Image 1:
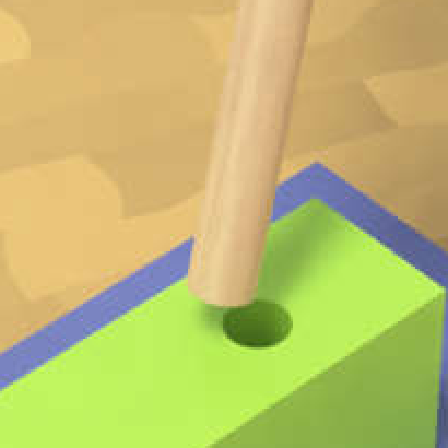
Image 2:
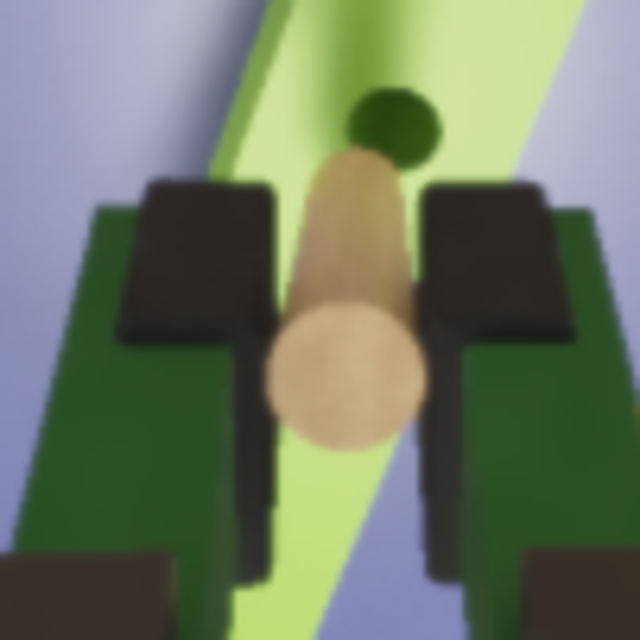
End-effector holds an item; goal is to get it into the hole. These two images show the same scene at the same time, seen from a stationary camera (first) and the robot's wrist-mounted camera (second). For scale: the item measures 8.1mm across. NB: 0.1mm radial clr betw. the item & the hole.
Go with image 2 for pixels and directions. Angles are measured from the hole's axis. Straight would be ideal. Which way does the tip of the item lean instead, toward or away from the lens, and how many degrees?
Away from the lens, 18°
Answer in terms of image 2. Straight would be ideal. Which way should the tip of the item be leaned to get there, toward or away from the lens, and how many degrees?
Toward the lens, 18°
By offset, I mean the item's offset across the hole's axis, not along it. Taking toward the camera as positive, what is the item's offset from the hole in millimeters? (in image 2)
-3.2 mm
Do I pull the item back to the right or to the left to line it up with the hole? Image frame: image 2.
right
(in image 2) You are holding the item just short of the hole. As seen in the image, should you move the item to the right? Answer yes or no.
Yes
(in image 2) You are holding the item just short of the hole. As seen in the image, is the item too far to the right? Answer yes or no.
No
